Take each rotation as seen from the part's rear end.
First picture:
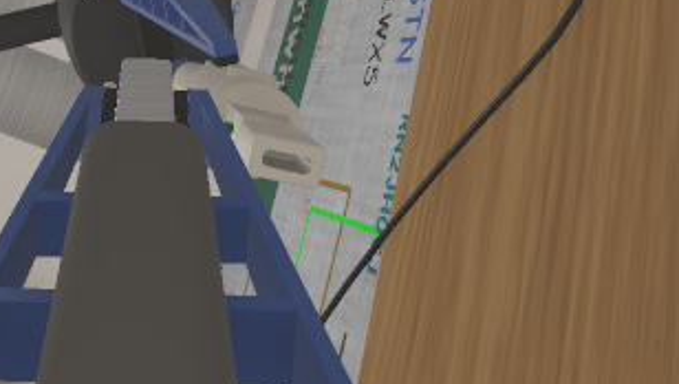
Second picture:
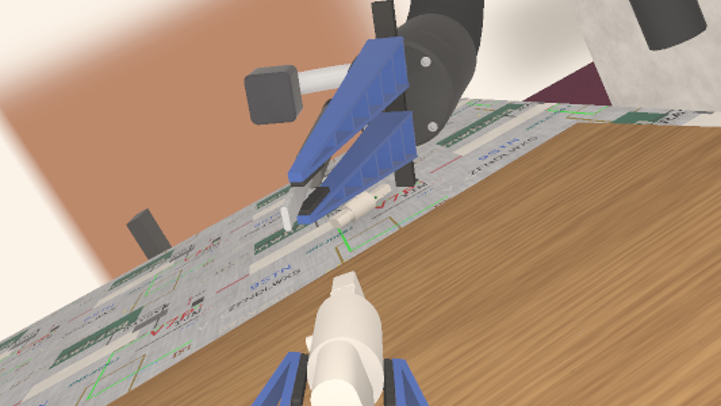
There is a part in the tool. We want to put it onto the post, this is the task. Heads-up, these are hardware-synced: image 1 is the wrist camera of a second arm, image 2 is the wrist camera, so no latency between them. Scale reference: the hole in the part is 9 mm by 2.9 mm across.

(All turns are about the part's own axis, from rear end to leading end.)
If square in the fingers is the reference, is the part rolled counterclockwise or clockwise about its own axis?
counterclockwise

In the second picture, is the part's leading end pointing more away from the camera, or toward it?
away
